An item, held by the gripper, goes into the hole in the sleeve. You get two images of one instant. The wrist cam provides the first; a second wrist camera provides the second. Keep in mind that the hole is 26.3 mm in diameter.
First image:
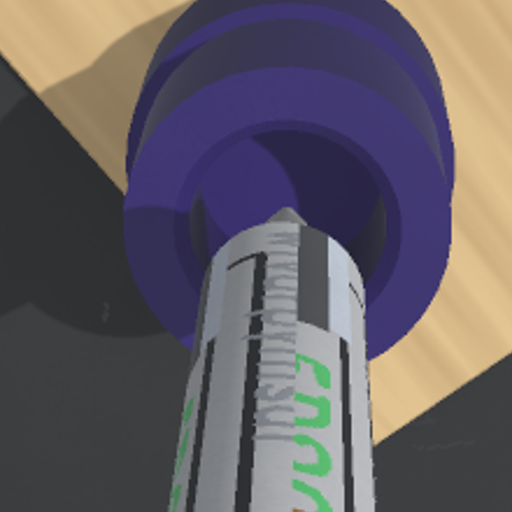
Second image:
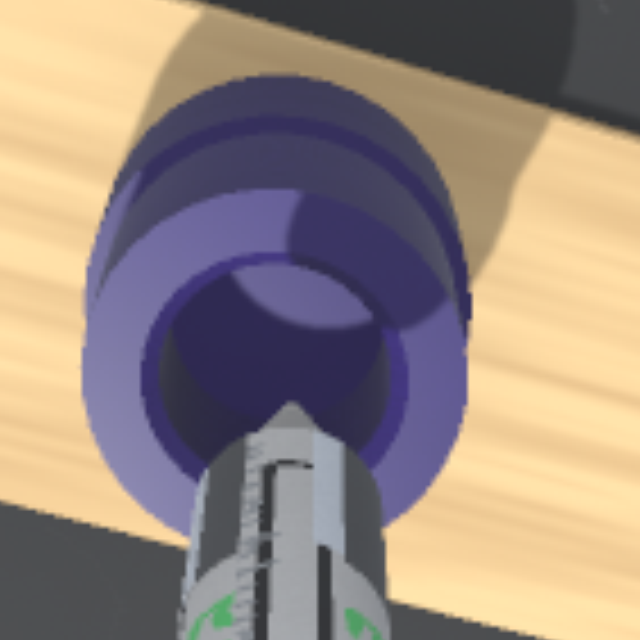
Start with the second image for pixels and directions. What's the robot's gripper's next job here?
It's lined up and straight, so slide it straight in.
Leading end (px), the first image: [286, 213]
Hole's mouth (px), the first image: [287, 233]
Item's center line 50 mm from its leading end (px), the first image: [279, 387]
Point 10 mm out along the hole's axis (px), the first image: [286, 262]
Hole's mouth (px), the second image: [274, 385]
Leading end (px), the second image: [292, 410]
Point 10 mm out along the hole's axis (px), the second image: [273, 419]
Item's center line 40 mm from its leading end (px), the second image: [286, 571]
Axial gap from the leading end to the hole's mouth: 1.3 mm
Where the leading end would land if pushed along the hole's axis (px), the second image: [292, 406]
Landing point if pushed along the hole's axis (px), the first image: [286, 210]
